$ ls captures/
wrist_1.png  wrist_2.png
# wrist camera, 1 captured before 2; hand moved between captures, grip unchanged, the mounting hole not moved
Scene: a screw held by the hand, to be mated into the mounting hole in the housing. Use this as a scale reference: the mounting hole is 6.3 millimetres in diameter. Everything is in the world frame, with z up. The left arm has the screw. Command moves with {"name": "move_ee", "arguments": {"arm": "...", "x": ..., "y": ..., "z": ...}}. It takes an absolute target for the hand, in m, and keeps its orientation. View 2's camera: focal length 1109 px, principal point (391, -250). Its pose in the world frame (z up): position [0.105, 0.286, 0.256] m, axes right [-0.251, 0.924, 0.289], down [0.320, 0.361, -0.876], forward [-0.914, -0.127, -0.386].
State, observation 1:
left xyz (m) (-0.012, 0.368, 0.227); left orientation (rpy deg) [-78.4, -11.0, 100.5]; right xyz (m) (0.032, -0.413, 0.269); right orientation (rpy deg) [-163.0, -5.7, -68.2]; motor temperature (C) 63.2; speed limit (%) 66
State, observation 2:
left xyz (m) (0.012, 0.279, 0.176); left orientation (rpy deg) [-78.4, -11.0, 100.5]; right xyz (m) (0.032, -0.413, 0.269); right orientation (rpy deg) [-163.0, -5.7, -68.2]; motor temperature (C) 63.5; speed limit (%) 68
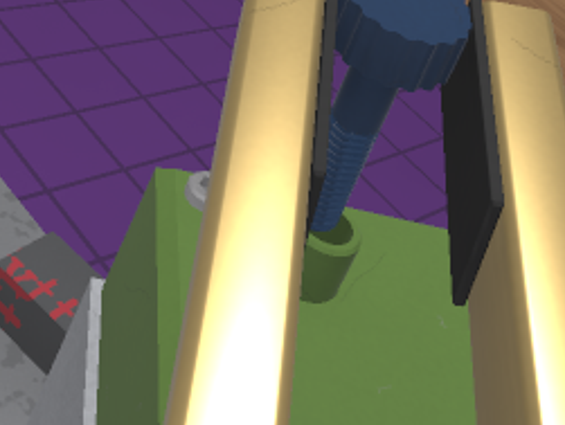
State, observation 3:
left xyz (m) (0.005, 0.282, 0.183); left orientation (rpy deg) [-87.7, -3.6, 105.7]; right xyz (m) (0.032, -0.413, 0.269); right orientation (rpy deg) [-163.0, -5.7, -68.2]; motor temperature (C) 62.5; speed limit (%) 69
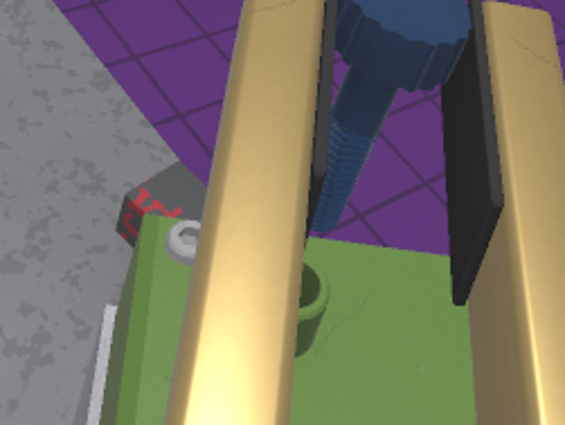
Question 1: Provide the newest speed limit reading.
69%
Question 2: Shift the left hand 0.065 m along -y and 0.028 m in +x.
{"name": "move_ee", "arguments": {"arm": "left", "x": 0.033, "y": 0.217, "z": 0.183}}
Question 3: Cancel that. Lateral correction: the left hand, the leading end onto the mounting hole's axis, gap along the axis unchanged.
{"name": "move_ee", "arguments": {"arm": "left", "x": 0.008, "y": 0.283, "z": 0.183}}
